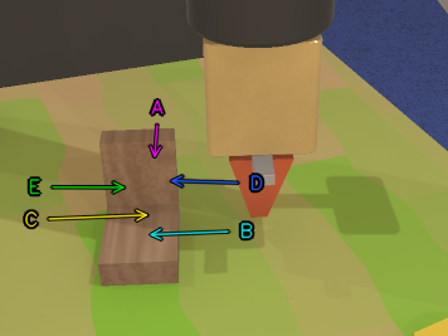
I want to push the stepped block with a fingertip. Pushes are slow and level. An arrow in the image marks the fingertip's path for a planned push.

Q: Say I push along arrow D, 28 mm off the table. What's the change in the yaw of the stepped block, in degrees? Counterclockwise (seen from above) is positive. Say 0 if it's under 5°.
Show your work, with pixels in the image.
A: The push goes from [237, 182] to [172, 180].
In the image, it goes mostly left.
The center of mass is at [141, 209]. Projected to the push's height, it's at [140, 195].
The push's line passes above the center of mass.
Pushing left, above the center of mass, turns it counterclockwise.
Answer: 15
